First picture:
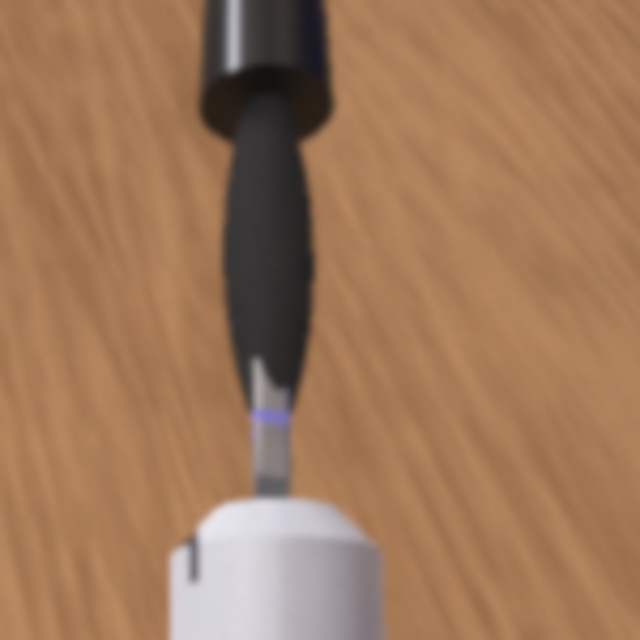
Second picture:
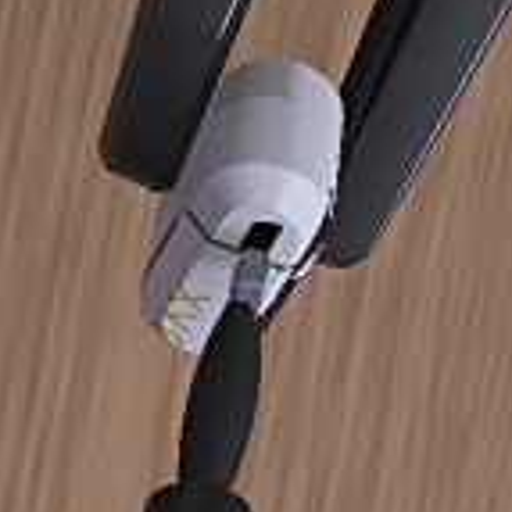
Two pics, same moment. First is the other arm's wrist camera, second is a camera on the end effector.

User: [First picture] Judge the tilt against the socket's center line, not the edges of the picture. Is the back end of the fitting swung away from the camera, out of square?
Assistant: Yes
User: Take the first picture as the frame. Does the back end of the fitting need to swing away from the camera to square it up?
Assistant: No
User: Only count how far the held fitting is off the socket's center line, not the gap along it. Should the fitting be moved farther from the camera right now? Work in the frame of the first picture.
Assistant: No
